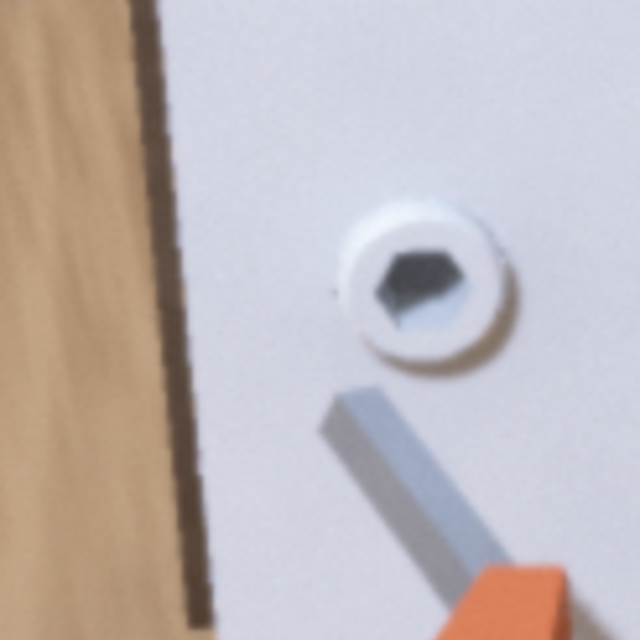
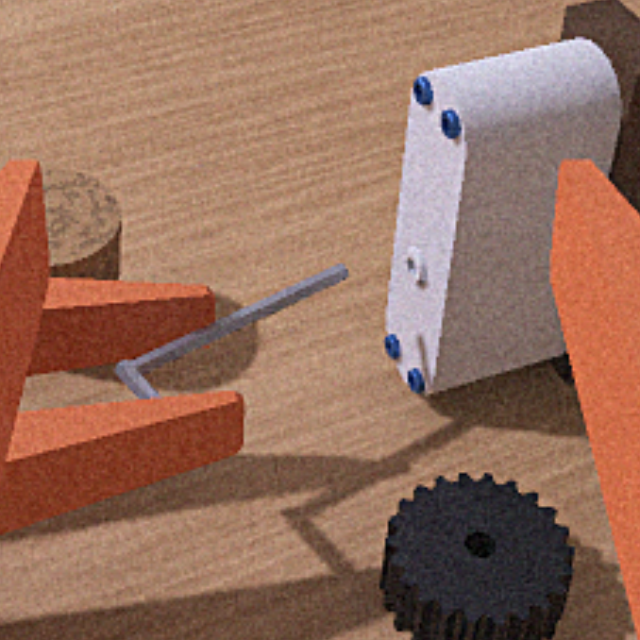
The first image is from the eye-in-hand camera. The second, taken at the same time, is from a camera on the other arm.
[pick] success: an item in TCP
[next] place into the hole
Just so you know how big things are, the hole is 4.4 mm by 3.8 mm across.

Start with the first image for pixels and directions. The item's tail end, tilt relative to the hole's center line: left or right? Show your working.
Tip at x=358, y=421
10 mm back along its center line: x=433, y=521
If it were straight, that would be at x=377, y=527
The difference has a component of 56.1 px right
At about 25.42 px/mm, that's 56.1 / 25.42 = 2.2 mm
Its tail end leans asin(2.2 / 10) = 13° that way, so its tip points left
Answer: Right
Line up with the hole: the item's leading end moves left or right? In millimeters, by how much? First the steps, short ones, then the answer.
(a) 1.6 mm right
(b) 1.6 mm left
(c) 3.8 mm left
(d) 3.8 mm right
Tip at x=358, y=421, hole at x=423, y=290
Gap along the axis ≈ 12.8 mm
Pushed straight in, it lands at x=337, y=299
Its miss has a component of 86.2 px left
Scale that way ≈ 22.78 px/mm
Offset = 86.2 / 22.78 = 3.8 mm
Answer: d
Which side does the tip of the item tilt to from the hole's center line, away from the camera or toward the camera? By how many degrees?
2 degrees toward
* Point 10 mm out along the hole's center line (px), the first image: x=444, y=383
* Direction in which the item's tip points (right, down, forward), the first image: [-0.40, -0.47, 0.79]
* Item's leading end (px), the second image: x=344, y=270
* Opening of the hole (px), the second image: x=411, y=266
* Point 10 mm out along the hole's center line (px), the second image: x=365, y=278
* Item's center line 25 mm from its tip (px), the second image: x=240, y=319
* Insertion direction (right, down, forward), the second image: [0.91, -0.23, 0.33]
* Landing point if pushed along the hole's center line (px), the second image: x=402, y=255
